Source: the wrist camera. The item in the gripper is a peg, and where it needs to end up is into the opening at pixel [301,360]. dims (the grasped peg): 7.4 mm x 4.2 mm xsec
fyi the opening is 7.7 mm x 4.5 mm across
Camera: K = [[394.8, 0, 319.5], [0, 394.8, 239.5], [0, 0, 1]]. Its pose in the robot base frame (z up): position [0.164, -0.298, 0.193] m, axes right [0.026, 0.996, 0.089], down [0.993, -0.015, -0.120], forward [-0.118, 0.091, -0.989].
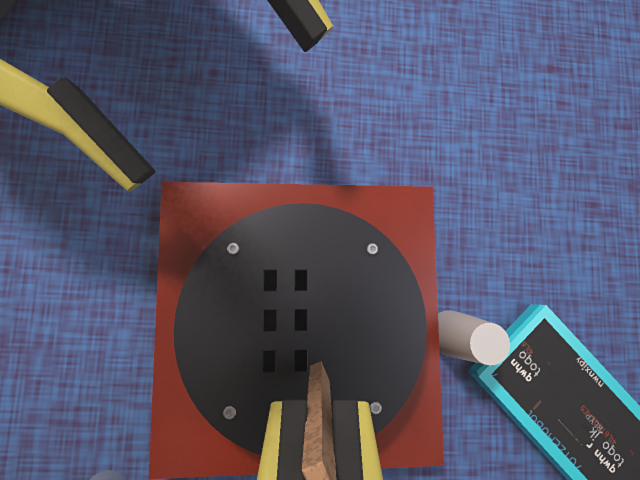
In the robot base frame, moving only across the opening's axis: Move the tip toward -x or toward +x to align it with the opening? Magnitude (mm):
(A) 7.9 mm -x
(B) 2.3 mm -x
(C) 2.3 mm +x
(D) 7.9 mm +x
B

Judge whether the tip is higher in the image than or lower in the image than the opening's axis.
Lower

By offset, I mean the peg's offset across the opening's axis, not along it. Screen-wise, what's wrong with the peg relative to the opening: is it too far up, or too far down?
It's too far down on the screen.

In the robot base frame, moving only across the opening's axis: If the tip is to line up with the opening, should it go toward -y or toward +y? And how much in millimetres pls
-y, 6.0 mm

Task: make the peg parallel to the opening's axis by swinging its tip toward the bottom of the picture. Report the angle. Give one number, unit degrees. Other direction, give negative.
6.6

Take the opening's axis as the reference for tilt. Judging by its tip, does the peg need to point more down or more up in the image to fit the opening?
down

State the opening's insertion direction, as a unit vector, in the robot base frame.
[0.00, 0.00, -1.00]

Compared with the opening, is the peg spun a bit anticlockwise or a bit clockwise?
anticlockwise

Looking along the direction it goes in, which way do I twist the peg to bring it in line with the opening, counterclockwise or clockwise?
Twist it 23.0° clockwise.

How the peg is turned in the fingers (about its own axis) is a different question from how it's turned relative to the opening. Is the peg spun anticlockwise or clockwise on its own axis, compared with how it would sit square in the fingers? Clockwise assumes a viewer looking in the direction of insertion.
Anticlockwise

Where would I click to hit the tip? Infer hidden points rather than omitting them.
(319, 372)

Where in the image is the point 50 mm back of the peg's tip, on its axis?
(319, 448)

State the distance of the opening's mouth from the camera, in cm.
15.5 cm

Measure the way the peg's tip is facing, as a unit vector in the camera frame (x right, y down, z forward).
[0.00, 0.00, 1.00]

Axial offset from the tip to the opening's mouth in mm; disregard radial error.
Hard to tell when looking along the axis: roughly 9 to 25 mm. A look from the side would help.

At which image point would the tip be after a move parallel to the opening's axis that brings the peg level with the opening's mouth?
(317, 366)

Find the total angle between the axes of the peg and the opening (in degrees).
8.4°
